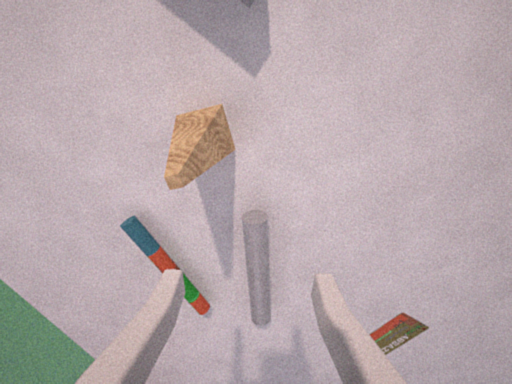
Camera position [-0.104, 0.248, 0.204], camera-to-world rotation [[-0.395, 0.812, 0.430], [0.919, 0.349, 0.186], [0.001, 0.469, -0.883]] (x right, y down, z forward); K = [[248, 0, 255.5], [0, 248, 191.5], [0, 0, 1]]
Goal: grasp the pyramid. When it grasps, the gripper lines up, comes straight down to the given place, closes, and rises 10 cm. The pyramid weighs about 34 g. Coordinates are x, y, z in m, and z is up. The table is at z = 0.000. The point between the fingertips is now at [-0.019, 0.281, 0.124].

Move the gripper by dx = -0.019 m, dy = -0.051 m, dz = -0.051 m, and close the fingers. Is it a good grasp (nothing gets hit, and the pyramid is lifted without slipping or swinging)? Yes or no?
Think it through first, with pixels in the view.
Open fingertips: [127, 164] and [232, 167]
Their height above the table: 0.073 m
Way in: clear.
The fingers overlap it by 0.021 m from their tips.
Width at the pads: 0.017 m
Once gripped, the pads press on it about 10° from head-on.
Weight: about 34 g
Center of mass: [200, 143], 0.000 m horizontally from the middle of where it's gripped
The pads can hold that.
Answer: Yes

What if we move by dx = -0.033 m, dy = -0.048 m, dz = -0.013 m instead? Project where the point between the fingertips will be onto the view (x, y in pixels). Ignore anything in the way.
[172, 174]

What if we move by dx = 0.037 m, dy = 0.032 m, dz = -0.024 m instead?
[274, 306]

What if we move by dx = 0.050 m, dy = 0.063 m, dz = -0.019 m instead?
[308, 337]

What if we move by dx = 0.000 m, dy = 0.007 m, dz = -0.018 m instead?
[262, 260]
